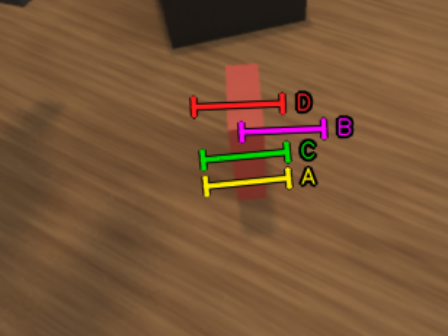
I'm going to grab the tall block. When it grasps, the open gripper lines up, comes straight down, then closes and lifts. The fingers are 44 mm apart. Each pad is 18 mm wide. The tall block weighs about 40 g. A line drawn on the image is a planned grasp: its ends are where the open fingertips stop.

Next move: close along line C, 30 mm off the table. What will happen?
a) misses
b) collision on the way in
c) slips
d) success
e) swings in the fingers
d
